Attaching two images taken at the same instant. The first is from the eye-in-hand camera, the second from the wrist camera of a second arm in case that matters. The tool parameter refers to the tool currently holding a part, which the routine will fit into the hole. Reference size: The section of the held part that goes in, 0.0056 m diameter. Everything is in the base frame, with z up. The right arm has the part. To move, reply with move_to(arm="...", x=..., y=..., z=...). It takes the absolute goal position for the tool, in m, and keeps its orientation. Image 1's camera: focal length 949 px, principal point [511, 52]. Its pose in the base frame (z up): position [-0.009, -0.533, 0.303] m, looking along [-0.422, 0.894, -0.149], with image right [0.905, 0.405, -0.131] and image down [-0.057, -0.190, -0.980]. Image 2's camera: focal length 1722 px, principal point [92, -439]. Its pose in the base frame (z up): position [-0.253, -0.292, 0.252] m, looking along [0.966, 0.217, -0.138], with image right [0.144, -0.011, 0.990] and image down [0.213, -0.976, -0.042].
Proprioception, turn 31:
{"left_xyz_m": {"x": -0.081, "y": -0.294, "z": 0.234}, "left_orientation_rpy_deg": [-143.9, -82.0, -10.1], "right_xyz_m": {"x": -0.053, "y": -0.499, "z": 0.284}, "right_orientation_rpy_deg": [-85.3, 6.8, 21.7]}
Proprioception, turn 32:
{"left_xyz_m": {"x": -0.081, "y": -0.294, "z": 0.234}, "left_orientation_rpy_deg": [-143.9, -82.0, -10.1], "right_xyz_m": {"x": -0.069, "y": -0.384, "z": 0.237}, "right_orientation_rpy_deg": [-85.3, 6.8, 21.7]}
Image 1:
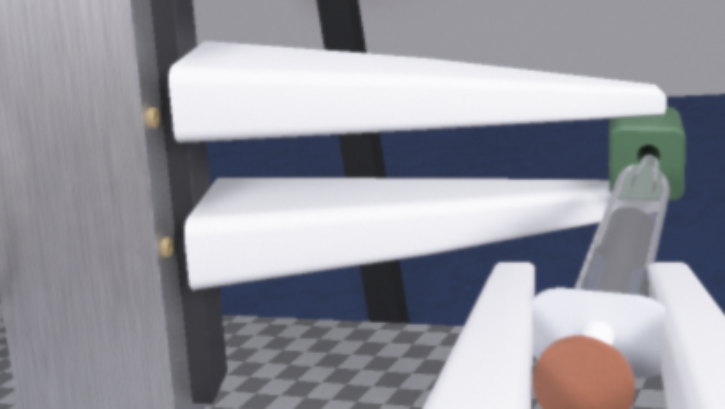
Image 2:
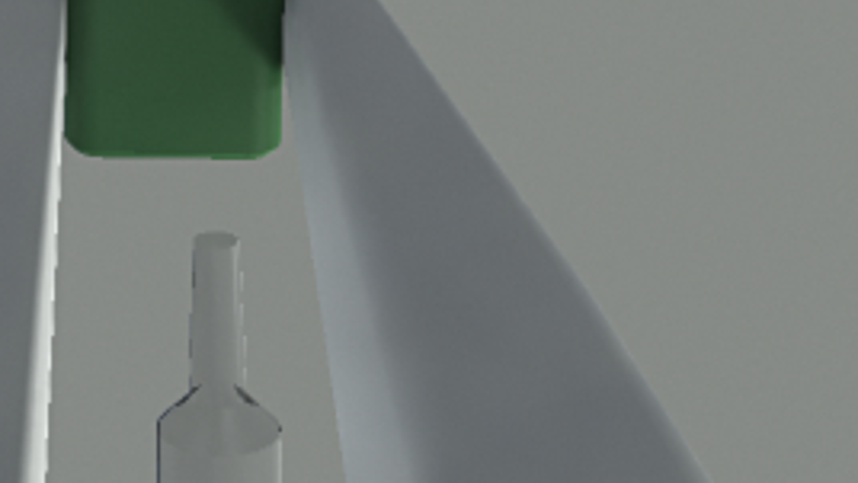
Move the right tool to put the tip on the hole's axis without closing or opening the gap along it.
move_to(arm="right", x=-0.069, y=-0.384, z=0.235)
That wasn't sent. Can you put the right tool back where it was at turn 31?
move_to(arm="right", x=-0.053, y=-0.499, z=0.284)
